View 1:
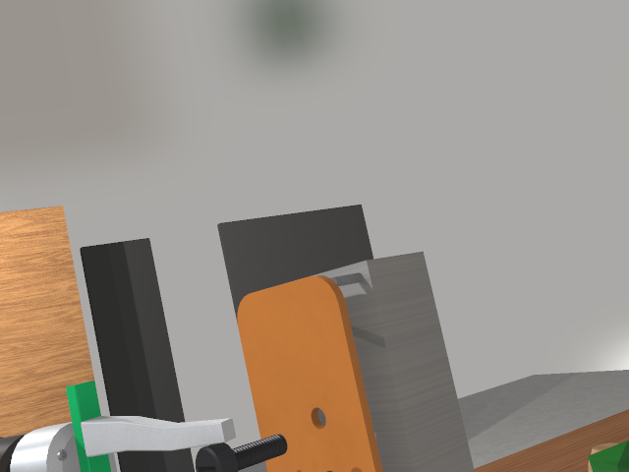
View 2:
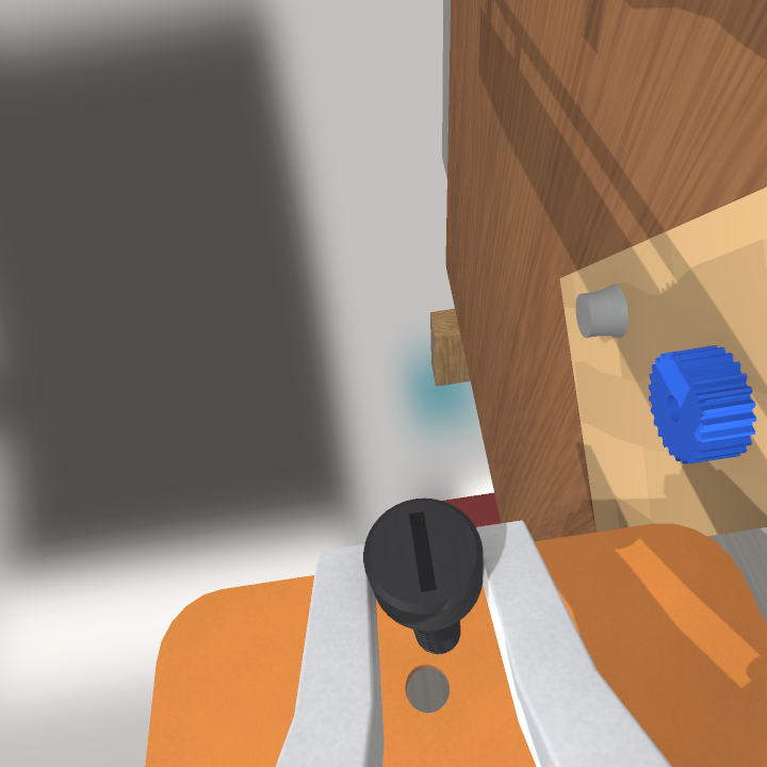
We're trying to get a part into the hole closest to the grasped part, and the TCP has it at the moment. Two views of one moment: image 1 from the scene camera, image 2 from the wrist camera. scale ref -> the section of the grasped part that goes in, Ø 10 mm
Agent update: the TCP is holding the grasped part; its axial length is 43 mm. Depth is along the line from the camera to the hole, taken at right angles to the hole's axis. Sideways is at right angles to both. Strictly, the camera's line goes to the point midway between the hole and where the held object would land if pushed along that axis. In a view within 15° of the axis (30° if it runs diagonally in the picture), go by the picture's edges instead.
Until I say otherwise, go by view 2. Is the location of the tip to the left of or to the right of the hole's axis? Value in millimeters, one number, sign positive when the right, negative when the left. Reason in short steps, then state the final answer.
Tip at [437, 630], hole at [427, 687]
Gap along the axis ≈ 30.5 mm
Pushed straight in, it lands at [442, 661]
Its miss has a component of 16.1 px to the right
Scale that way ≈ 4.0 px/mm
Offset = 16.1 / 4.0 = 4.0 mm
Answer: 4.0
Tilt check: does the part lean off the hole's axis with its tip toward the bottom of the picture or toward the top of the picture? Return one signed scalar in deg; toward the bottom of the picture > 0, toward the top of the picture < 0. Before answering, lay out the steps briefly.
Tip at [437, 630]
30 mm back along its center line: [427, 579]
If it were straight, that would be at [431, 585]
The difference has a component of 6.2 px toward the top of the picture
At about 5.82 px/mm, that's 6.2 / 5.82 = 1.1 mm
Its rear end leans asin(1.1 / 30) = 2° that way, so its tip points toward the bottom of the picture
Answer: 2
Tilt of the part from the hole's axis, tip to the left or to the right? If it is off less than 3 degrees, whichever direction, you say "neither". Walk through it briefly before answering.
Tip at [437, 630]
30 mm back along its center line: [427, 579]
If it were straight, that would be at [431, 585]
The difference has a component of 3.3 px to the left
At about 5.78 px/mm, that's 3.3 / 5.78 = 0.6 mm
Its rear end leans asin(0.6 / 30) = 1° that way, so its tip points to the right
Answer: neither
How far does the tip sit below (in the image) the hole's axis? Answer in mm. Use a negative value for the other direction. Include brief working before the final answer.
Tip at [437, 630], hole at [427, 687]
Gap along the axis ≈ 30.5 mm
Pushed straight in, it lands at [442, 661]
Its miss has a component of 25.9 px toward the top of the picture
Scale that way ≈ 4.39 px/mm
Offset = 25.9 / 4.39 = 5.9 mm
Answer: -5.9
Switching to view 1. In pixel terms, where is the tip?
[280, 443]
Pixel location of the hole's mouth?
[318, 418]
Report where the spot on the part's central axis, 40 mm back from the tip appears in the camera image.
[212, 467]
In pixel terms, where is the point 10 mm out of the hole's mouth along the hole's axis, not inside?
[303, 423]
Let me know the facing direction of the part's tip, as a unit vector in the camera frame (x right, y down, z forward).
[0.71, -0.06, 0.70]
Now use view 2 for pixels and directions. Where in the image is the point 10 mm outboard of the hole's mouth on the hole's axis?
[425, 680]
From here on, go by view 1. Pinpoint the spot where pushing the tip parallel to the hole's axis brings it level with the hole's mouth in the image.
[327, 427]
